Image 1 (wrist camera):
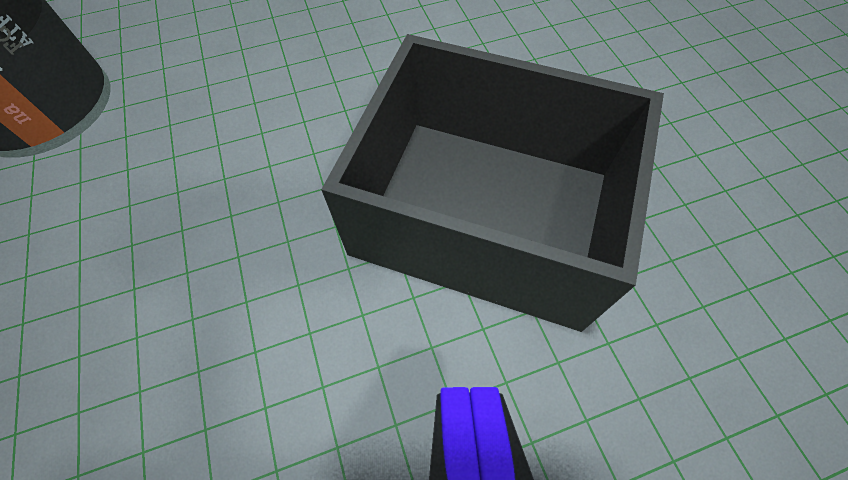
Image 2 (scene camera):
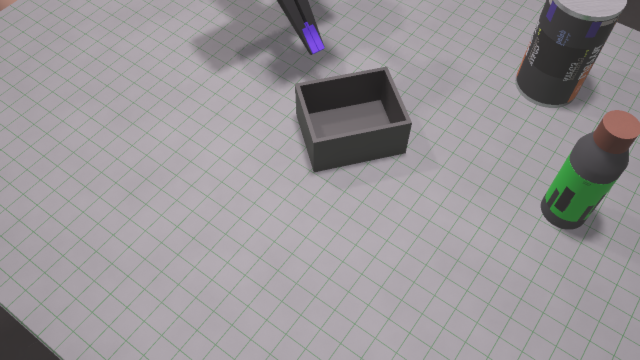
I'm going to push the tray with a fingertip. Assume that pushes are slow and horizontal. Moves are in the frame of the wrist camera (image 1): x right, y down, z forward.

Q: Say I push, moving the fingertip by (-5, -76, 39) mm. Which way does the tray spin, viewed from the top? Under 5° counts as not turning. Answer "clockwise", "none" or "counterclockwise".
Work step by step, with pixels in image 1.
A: The push goes from (468, 398) to (442, 136).
In image 1, it goes mostly up.
The center of mass is at (491, 188). Projected to the push's height, it's at (500, 149).
The push's line passes left of the center of mass.
Pushing up, left of the center of mass, turns it clockwise.
Answer: clockwise

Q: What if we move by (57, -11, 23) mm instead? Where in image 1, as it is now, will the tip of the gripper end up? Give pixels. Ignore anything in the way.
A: (647, 335)

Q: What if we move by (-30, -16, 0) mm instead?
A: (349, 334)

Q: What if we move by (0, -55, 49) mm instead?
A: (455, 200)

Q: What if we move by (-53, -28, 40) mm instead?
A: (305, 276)

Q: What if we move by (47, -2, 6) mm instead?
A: (641, 381)

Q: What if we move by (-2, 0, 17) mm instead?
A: (456, 377)
